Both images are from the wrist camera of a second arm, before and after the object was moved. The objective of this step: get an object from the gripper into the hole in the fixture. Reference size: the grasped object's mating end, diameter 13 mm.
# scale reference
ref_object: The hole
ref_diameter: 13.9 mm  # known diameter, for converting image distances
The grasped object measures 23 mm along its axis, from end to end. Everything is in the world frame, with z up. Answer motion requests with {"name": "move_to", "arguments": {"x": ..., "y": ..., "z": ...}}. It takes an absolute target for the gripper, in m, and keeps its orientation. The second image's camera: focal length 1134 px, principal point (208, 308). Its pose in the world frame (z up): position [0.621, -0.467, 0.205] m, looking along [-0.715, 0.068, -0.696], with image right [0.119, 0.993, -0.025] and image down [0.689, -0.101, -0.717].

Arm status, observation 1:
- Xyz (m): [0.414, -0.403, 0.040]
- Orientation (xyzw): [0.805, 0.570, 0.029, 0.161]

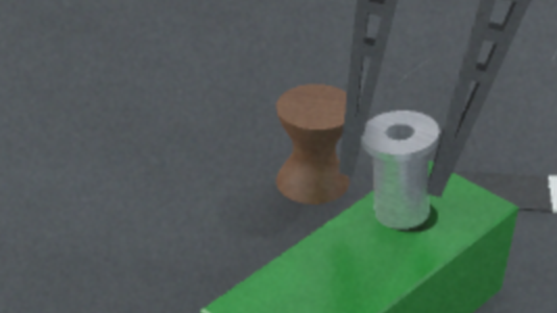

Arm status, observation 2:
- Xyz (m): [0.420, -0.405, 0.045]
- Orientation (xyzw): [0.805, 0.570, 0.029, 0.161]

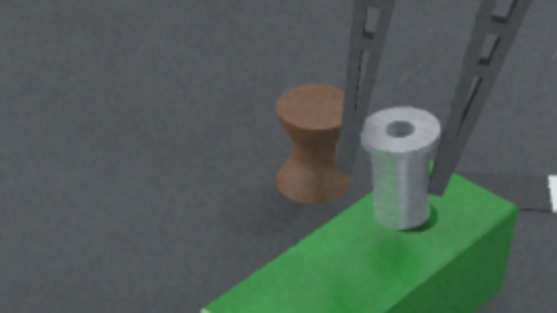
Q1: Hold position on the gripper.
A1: {"name": "move_to", "arguments": {"x": 0.420, "y": -0.405, "z": 0.045}}
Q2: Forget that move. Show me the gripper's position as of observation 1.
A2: [0.414, -0.403, 0.040]
